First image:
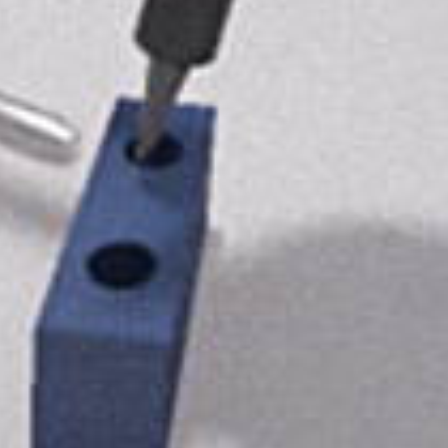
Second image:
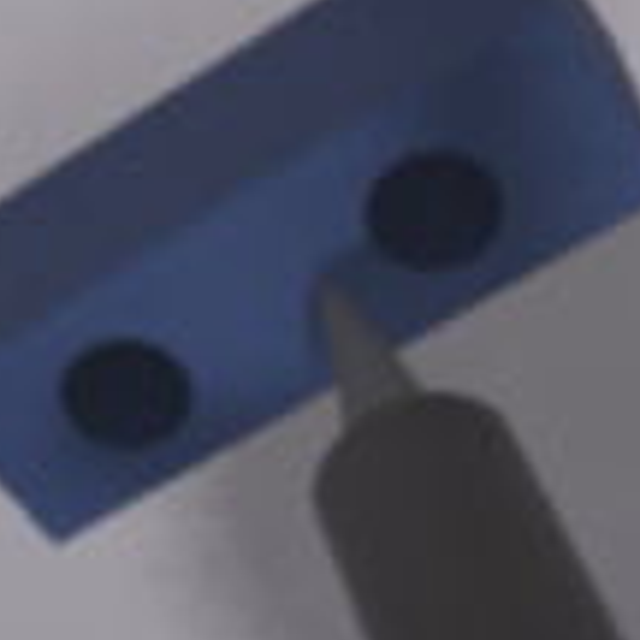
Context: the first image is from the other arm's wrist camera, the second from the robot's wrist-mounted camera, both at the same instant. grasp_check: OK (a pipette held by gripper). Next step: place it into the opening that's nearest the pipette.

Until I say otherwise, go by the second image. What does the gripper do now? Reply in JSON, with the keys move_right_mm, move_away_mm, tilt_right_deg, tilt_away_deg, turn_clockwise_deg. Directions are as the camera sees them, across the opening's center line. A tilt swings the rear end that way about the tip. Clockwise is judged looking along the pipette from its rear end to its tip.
{"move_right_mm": 11.2, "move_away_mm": -4.3, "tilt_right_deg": -12, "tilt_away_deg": -7, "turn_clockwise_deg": 0}
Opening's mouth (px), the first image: (154, 150)
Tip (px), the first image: (141, 158)
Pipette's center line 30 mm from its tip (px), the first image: (178, 32)
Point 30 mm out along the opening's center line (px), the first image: (160, 33)
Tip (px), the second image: (331, 294)
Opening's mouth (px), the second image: (434, 212)
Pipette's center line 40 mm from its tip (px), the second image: (465, 586)
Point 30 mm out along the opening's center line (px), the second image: (467, 385)
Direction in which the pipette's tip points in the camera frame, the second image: [-0.23, -0.49, 0.84]
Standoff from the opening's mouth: 5.9 mm
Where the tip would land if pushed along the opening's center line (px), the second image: (329, 263)
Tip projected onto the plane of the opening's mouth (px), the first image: (140, 181)
